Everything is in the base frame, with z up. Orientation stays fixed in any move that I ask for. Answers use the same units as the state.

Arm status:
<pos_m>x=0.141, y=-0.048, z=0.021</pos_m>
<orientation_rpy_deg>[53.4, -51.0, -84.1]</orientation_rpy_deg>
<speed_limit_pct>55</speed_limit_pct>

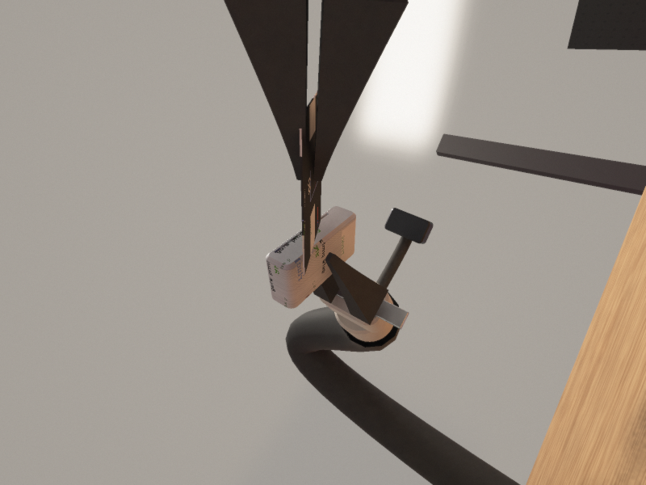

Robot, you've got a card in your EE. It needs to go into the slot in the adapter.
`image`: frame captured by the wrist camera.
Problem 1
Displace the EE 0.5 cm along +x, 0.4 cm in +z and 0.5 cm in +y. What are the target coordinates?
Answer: x=0.146, y=-0.043, z=0.025

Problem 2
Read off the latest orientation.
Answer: [53.4, -51.0, -84.1]
